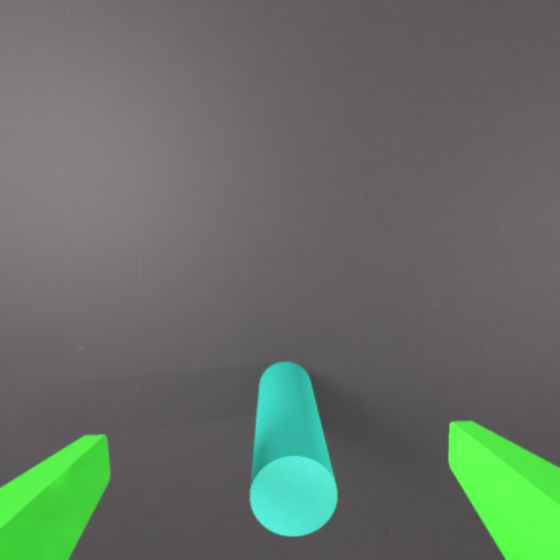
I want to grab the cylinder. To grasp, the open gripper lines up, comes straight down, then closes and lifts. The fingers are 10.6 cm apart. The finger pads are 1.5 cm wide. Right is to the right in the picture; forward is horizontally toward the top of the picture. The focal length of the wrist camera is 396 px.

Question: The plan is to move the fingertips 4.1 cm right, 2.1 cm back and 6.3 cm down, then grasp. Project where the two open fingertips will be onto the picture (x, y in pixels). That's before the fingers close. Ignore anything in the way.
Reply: [252, 420] and [473, 412]

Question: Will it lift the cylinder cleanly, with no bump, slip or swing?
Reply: No

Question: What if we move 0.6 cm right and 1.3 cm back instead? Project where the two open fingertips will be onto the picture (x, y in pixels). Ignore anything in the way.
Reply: [130, 495] and [466, 482]
